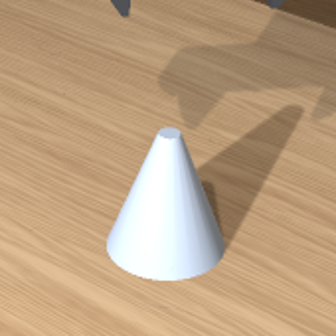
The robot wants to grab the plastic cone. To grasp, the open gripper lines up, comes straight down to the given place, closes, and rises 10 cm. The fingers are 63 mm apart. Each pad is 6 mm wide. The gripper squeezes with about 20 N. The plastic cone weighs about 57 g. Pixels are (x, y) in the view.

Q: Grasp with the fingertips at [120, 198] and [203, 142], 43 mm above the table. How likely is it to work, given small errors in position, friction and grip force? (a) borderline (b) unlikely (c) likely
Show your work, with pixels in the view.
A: Way in: clear.
The fingers overlap it by 18 mm from their tips.
Width at the pads: 23 mm
Once gripped, the pads press on it about 20° from head-on.
Weight: about 57 g
Center of mass: [166, 212], 1 mm horizontally from the middle of where it's gripped
The pads can hold that.
Answer: c
